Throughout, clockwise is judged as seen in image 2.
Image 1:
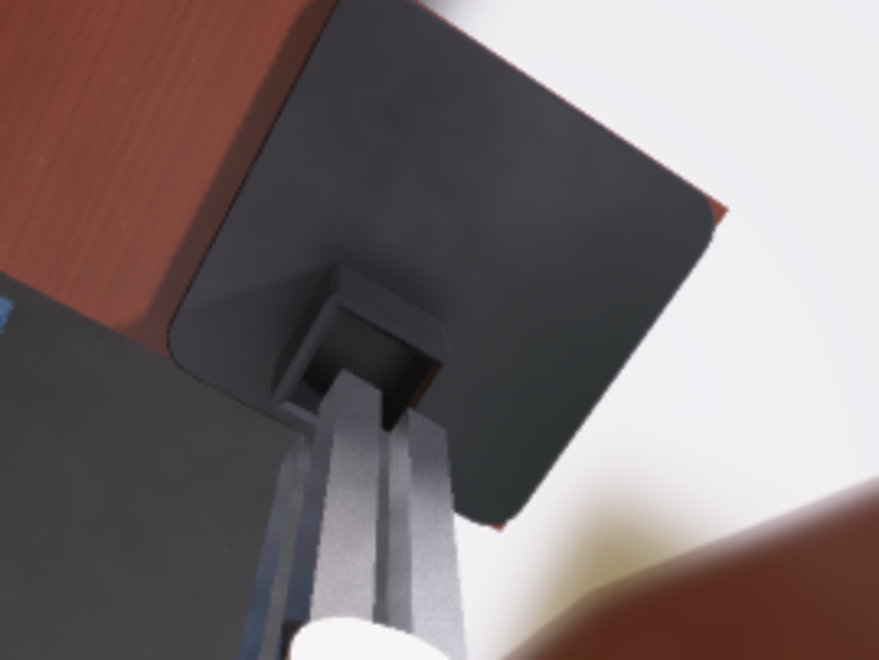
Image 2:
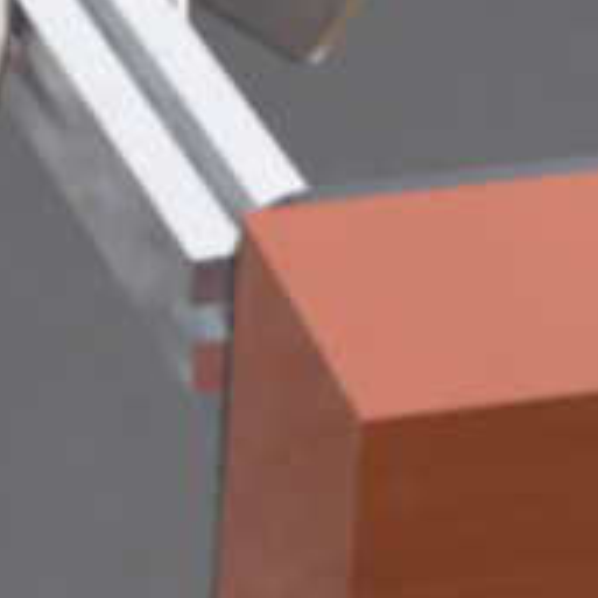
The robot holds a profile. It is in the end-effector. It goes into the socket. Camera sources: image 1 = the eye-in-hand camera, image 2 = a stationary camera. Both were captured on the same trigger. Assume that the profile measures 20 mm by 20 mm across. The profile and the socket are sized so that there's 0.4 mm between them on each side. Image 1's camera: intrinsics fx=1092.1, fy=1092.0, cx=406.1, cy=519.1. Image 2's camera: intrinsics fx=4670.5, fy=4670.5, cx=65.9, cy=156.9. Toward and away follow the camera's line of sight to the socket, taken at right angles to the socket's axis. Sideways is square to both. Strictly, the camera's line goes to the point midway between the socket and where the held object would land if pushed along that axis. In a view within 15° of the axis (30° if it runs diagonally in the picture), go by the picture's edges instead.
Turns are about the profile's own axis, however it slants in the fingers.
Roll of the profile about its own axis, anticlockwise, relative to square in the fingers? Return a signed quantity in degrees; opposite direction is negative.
+11
